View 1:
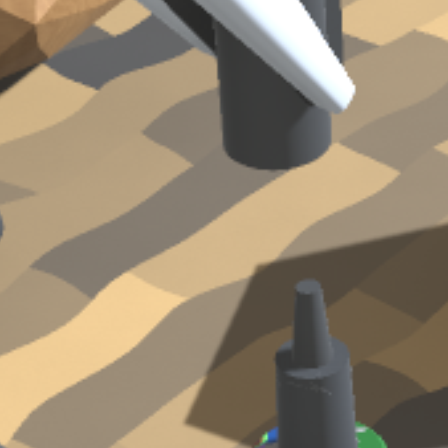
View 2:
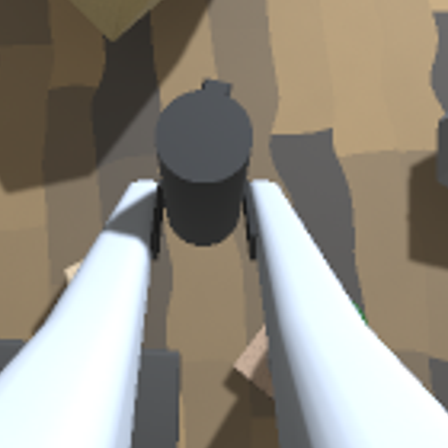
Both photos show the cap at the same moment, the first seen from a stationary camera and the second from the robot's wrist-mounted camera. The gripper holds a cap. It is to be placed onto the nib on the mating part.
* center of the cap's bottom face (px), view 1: (277, 143)
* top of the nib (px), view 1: (308, 286)
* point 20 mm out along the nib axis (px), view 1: (300, 144)
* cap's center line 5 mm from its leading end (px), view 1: (275, 110)
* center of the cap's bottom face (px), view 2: (203, 210)
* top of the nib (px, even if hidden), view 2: (347, 319)
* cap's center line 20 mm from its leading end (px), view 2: (203, 182)
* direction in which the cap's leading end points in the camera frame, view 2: [0.00, 0.36, 0.93]
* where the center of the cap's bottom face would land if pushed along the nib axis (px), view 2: (203, 210)
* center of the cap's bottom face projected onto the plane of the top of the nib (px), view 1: (277, 144)

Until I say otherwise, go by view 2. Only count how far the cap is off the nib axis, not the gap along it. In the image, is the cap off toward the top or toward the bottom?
Top

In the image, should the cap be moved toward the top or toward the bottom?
Bottom

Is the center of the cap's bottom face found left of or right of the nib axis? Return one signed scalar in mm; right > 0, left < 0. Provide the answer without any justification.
-26.7
